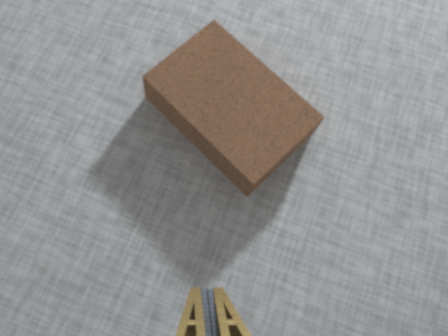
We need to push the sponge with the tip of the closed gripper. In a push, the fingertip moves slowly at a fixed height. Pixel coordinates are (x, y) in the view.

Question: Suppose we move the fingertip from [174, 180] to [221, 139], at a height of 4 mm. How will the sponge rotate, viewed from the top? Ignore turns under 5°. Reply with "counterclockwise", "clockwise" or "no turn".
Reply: counterclockwise
